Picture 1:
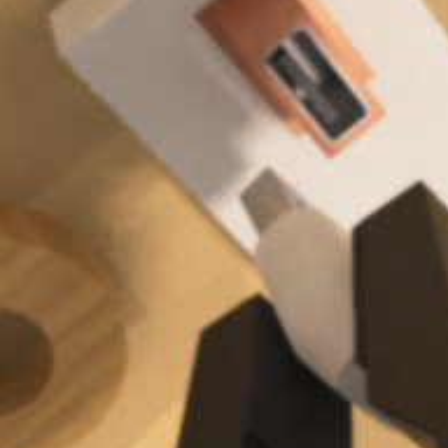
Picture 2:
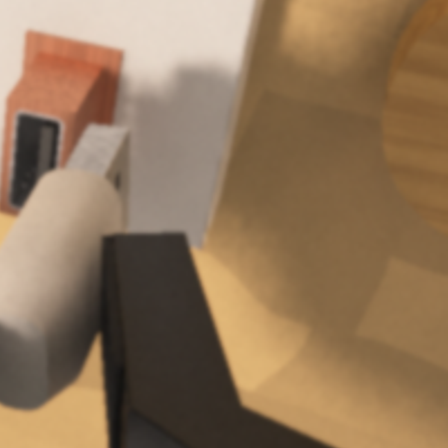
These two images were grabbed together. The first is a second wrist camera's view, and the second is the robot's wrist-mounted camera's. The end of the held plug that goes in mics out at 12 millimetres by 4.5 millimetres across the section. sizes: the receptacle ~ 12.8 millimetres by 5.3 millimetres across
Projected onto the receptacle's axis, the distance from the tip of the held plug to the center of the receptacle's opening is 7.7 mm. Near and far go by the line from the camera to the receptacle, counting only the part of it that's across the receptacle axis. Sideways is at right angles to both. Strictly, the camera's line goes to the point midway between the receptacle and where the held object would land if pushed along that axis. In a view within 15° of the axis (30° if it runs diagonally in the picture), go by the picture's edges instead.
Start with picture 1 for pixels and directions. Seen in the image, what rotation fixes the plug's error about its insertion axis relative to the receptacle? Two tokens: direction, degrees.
clockwise 8

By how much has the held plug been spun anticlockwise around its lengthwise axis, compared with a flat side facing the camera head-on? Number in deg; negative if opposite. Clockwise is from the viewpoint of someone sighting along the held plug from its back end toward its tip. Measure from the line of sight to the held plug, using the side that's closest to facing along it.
18

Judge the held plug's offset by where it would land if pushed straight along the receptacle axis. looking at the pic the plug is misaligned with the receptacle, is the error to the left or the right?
to the left

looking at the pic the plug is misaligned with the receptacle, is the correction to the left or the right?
to the right

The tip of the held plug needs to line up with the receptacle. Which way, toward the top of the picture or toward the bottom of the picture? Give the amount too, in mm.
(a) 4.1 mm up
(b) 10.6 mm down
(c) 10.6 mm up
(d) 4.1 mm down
c

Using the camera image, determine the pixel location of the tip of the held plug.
(291, 213)

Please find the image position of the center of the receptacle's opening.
(318, 86)

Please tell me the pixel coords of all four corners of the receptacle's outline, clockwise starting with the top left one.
(263, 58), (302, 26), (370, 112), (332, 143)

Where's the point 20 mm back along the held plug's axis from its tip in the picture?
(345, 307)

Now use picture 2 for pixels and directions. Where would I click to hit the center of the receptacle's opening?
(34, 164)

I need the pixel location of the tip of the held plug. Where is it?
(109, 175)

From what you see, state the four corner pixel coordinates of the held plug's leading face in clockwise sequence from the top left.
(88, 122), (130, 127), (129, 225), (90, 220)

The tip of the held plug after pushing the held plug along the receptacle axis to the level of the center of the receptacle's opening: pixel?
(126, 142)

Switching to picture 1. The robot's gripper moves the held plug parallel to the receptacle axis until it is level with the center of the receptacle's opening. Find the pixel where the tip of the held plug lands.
(274, 182)
